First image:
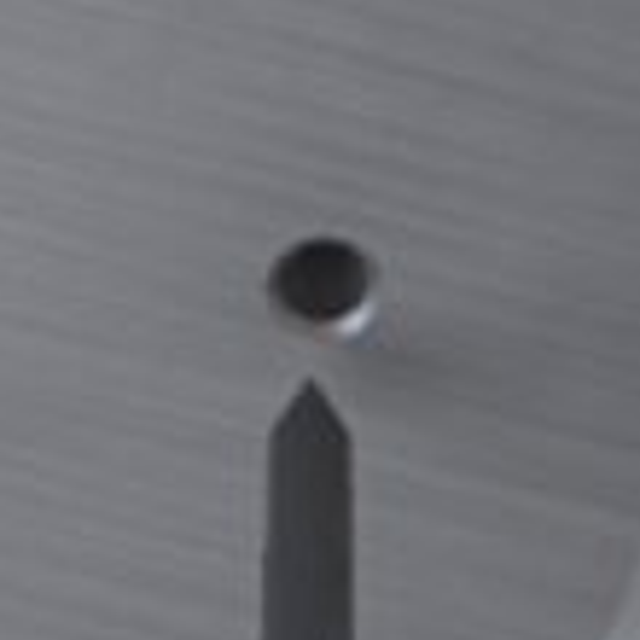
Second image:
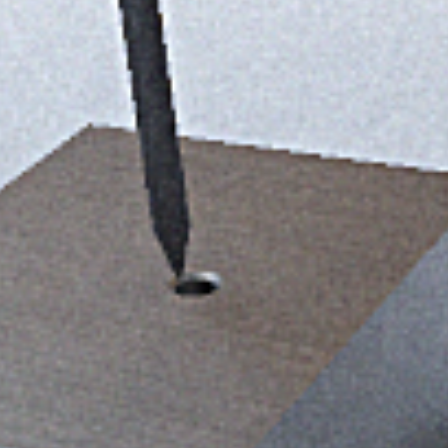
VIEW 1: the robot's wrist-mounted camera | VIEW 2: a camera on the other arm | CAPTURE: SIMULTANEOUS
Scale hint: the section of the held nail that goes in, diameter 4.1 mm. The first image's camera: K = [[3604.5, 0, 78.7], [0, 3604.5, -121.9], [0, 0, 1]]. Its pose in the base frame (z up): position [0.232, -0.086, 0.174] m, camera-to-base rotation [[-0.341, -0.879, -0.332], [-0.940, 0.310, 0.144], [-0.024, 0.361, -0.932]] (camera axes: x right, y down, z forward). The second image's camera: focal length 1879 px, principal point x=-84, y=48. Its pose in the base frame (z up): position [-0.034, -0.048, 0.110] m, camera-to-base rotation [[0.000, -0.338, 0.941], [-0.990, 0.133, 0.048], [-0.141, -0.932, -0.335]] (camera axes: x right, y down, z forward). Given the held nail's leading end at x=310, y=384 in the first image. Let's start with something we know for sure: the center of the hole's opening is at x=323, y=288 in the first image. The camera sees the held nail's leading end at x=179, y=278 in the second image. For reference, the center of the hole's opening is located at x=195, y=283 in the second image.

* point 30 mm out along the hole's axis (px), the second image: x=169, y=26
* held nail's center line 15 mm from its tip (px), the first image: x=308, y=540

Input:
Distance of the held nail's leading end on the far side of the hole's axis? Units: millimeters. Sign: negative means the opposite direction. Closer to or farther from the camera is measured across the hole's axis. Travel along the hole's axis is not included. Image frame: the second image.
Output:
-3.6

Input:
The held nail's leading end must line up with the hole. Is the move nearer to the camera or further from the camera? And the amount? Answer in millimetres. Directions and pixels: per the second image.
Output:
3.6 mm further
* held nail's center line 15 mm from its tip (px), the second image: x=160, y=149
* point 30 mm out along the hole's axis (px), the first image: x=352, y=619
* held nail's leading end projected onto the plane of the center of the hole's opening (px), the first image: x=308, y=357
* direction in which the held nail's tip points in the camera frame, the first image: [0.06, -0.35, 0.94]
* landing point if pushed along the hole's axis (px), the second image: x=181, y=300

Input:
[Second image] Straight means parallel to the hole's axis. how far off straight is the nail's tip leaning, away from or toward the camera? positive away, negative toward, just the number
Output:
-2°

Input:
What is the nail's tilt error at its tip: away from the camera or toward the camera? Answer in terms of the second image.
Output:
The tip is off by 2° toward the camera.
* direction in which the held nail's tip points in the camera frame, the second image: [0.17, 0.94, 0.31]
